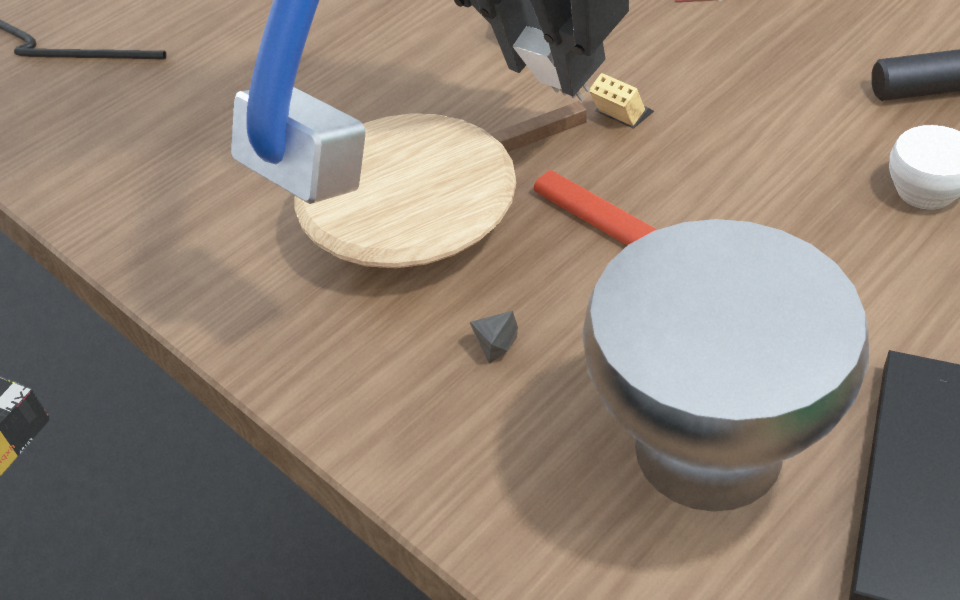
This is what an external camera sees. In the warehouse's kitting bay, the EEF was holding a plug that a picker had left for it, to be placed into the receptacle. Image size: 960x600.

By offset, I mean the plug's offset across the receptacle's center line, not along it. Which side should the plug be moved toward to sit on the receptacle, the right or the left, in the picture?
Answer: right

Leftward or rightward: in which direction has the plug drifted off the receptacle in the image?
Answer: Leftward

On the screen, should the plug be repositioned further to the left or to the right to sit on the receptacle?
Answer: It should be repositioned further to the right.

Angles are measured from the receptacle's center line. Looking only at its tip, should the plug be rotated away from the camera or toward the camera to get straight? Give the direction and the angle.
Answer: Away from the camera, 7°

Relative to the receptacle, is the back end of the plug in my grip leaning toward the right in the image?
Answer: No

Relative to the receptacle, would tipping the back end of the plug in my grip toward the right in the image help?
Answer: Yes

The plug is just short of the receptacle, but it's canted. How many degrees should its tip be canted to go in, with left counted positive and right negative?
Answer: +7°
